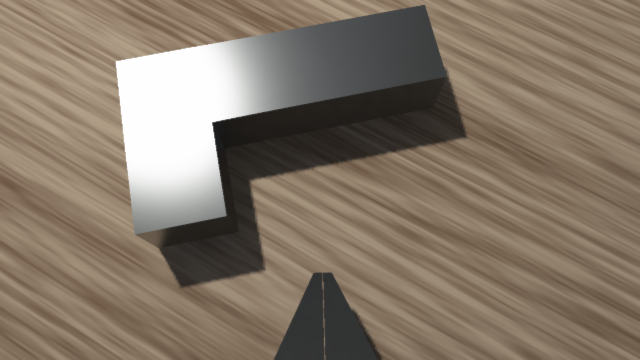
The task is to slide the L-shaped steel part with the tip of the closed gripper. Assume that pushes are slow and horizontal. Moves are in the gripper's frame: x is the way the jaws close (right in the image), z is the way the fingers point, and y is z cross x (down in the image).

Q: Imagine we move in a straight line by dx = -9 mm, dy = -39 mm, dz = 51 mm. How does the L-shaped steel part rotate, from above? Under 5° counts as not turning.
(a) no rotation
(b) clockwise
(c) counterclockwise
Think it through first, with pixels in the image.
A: The push goes from (322, 278) to (289, 74).
In the image, it goes mostly up.
The center of mass is at (261, 108). Projected to the push's height, it's at (260, 104).
The push's line passes right of the center of mass.
Pushing up, right of the center of mass, turns it counterclockwise.
Answer: c
